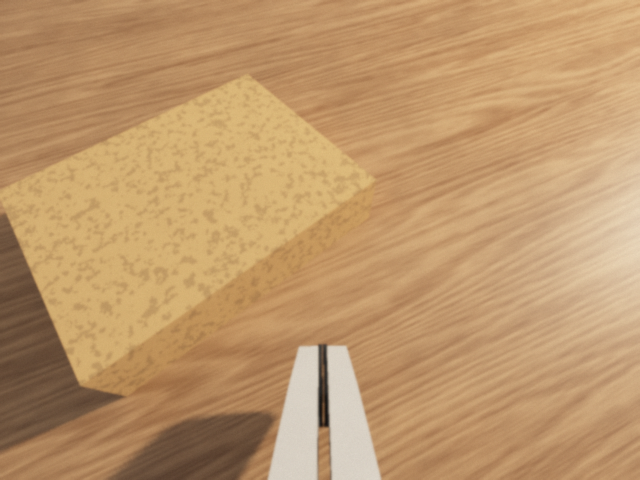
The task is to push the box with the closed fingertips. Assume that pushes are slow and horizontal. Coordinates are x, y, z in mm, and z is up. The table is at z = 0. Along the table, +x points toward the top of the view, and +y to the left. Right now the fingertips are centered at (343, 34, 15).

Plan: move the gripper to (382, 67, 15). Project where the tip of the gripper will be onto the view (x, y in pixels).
(230, 246)

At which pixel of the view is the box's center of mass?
(198, 205)

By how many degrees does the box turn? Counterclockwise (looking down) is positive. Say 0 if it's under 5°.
0
